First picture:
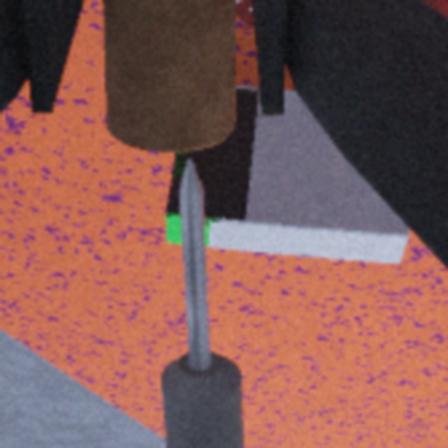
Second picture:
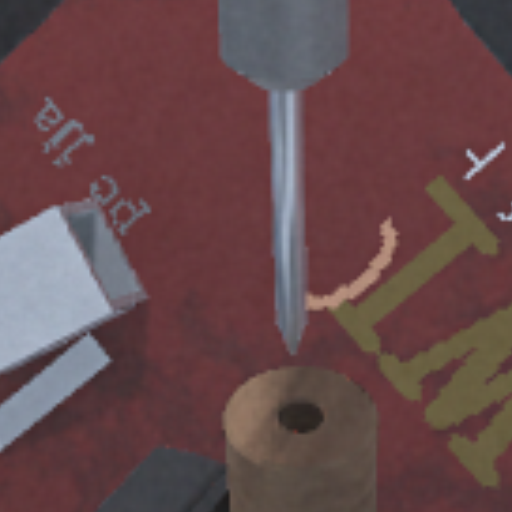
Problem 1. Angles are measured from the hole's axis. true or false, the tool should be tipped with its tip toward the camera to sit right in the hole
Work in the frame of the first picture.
false

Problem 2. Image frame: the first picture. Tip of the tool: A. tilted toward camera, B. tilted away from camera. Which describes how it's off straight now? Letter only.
A

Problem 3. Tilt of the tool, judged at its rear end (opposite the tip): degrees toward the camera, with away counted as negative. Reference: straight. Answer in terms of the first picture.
-4°

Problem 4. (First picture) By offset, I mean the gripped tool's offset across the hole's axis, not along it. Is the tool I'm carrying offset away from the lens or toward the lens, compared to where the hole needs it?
It's offset away from the lens.

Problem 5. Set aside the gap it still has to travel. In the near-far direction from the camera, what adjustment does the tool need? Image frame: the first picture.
Move it nearer the camera.

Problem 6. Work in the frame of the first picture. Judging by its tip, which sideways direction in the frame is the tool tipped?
Left

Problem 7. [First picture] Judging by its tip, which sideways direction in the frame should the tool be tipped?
Right

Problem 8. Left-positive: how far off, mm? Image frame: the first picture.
-1.8 mm

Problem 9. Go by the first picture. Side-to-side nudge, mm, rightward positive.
-1.8 mm

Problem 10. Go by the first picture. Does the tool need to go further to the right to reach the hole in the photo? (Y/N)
N
